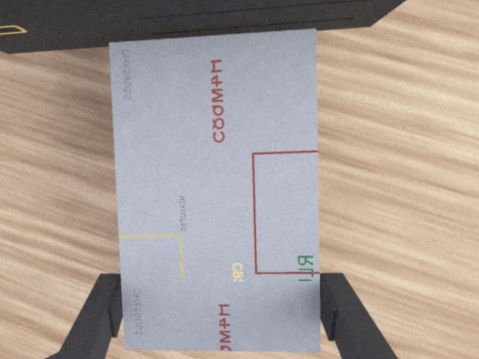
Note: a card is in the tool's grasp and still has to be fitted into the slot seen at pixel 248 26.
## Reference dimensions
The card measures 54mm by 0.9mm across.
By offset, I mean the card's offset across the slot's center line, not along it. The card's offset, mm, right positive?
-10.4 mm
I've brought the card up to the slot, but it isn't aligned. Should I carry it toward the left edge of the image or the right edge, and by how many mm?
The right edge, 10.4 mm
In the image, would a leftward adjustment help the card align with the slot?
No
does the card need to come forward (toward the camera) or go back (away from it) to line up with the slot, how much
back, 6.5 mm
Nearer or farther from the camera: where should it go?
farther
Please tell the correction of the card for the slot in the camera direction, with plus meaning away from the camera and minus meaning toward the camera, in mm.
+6.5 mm
